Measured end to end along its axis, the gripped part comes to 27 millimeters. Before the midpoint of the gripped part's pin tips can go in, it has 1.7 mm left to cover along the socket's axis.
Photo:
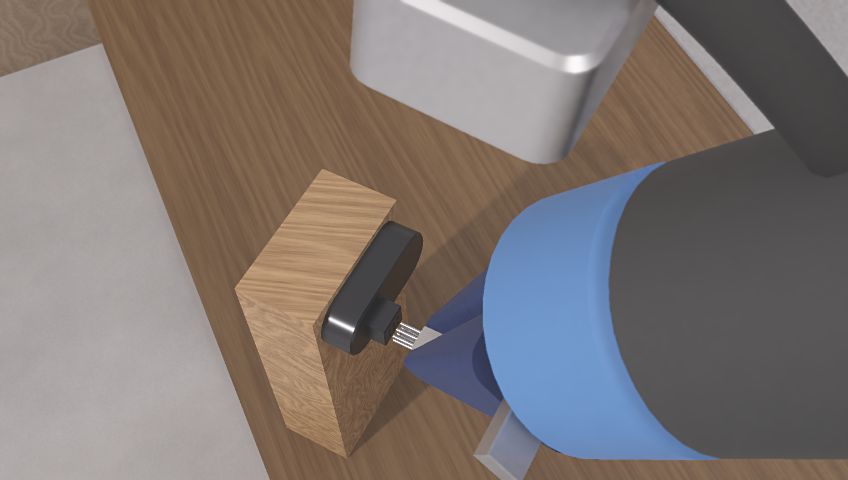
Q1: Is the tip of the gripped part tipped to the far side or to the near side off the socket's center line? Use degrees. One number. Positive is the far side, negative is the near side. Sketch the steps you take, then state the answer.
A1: Tip at (397, 331)
10 mm back along its center line: (425, 344)
If it were straight, that would be at (425, 344)
The difference has a component of 0.0 px to the far side
At about 0.76 px/mm, that's 0.0 / 0.76 = 0.0 mm
Its rear end leans asin(0.0 / 10) = 0° that way
So: 0
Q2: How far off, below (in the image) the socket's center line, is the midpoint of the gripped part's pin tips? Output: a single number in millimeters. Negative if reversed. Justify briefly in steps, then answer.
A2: Tip at (397, 331), socket at (394, 326)
Gap along the axis ≈ 1.7 mm
Pushed straight in, it lands at (392, 329)
Its miss has a component of 3.3 px toward the bottom of the picture
Scale that way ≈ 3.15 px/mm
Offset = 3.3 / 3.15 = 1.0 mm
So: +1.0
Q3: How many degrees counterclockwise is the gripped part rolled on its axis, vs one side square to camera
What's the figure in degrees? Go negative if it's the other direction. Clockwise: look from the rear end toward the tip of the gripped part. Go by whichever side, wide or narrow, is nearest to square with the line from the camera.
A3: -25
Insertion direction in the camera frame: [-0.88, -0.38, 0.28]
